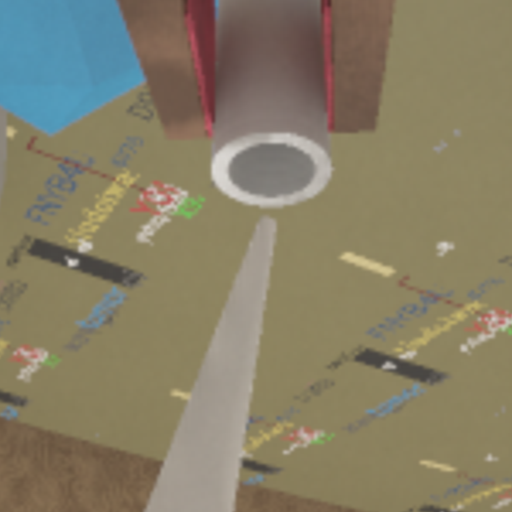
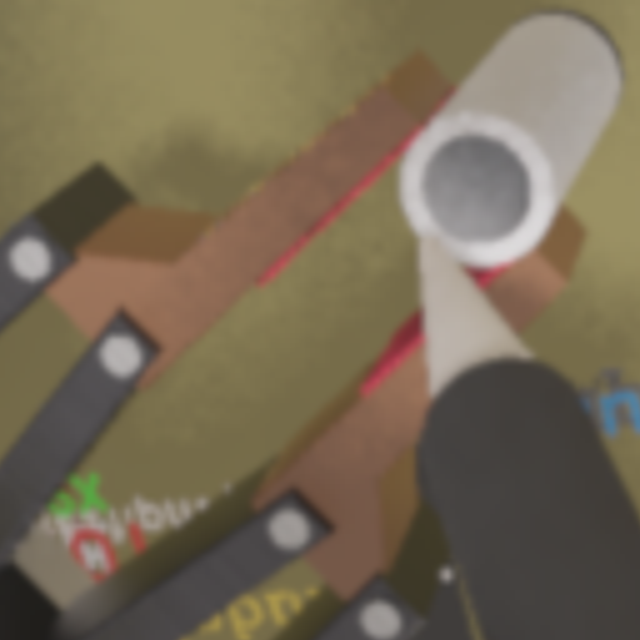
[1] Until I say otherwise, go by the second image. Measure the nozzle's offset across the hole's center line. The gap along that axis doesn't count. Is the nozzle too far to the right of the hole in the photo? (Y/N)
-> N

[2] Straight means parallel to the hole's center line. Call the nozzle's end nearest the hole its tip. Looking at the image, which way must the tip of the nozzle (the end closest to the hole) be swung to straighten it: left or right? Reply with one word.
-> right

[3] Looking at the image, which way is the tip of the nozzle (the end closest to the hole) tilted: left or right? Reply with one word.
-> left

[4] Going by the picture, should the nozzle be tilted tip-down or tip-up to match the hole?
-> tip-down

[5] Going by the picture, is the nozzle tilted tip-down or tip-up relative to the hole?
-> tip-up

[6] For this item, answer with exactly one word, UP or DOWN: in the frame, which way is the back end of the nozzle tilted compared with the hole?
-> DOWN

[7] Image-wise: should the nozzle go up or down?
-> Up
